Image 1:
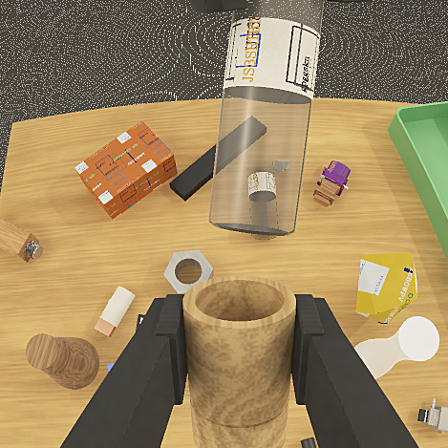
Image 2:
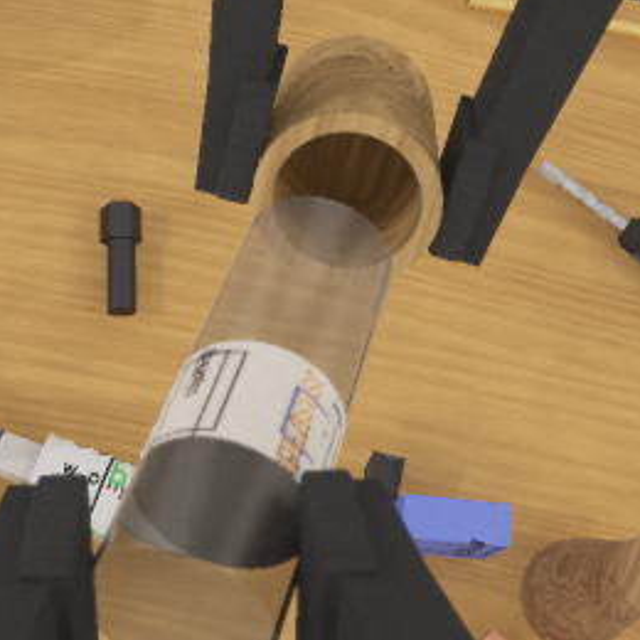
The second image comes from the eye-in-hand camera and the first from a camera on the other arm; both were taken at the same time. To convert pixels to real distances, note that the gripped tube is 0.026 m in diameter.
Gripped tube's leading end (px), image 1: (251, 228)
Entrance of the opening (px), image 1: (239, 298)
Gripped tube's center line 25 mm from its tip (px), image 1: (261, 145)
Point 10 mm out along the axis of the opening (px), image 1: (239, 269)
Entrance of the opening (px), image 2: (347, 201)
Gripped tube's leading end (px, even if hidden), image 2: (319, 257)
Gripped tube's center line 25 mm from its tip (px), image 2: (284, 346)
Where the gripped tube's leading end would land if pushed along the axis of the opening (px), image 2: (325, 207)
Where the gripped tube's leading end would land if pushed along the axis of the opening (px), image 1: (250, 295)

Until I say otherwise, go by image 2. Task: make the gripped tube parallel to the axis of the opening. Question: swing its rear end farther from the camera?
No

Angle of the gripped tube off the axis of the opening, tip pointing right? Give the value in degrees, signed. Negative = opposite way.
8

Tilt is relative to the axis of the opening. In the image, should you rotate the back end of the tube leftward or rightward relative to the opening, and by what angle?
Rightward, 8°

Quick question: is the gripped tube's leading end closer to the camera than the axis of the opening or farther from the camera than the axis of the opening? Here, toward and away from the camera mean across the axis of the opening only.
Farther

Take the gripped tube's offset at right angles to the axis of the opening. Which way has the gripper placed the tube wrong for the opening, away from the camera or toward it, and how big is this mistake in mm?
Away from the camera, 1.7 mm.

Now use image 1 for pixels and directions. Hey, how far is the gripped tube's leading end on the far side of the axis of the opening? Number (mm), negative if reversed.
2.4

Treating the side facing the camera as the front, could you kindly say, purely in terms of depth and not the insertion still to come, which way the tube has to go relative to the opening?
Toward the front
